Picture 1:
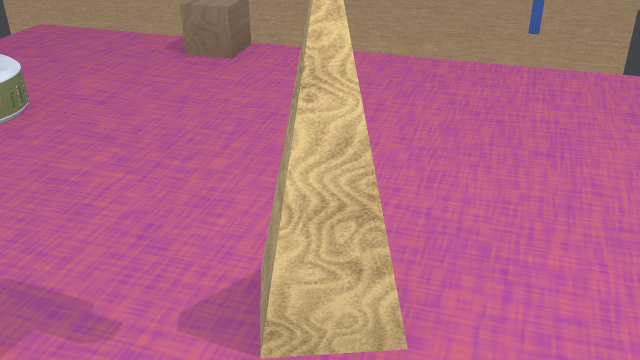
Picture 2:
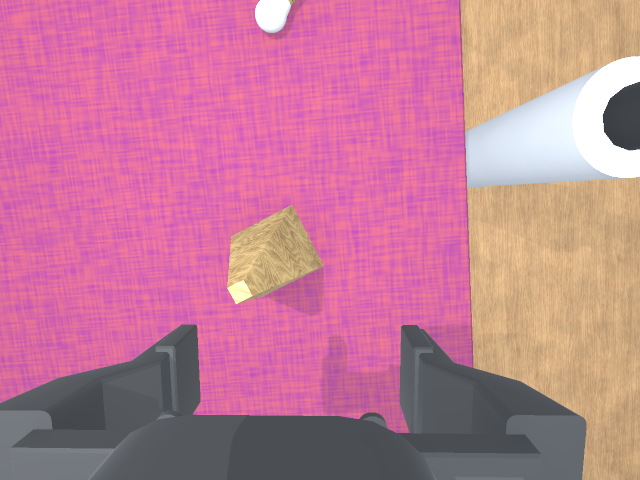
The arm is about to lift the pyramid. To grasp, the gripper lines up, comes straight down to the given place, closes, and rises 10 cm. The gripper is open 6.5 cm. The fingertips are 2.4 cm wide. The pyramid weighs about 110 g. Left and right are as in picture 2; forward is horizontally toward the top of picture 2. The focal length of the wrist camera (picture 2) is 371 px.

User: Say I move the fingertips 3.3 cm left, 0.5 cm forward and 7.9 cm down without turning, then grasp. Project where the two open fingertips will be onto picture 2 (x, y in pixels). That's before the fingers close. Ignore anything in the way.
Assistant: (189, 288) and (309, 288)

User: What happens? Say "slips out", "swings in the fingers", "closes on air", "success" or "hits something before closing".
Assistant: success

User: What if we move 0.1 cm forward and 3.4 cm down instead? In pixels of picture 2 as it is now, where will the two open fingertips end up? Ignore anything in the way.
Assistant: (227, 323) and (384, 324)

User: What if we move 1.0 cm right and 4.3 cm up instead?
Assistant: (173, 457) and (487, 461)

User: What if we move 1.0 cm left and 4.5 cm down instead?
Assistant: (212, 318) and (357, 318)

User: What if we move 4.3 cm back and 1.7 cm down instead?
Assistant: (219, 450) and (388, 452)

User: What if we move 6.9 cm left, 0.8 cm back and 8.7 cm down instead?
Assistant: (132, 306) and (246, 307)

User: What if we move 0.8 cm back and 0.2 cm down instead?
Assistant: (202, 383) and (398, 384)

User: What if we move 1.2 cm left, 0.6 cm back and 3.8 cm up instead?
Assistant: (87, 467) and (377, 470)
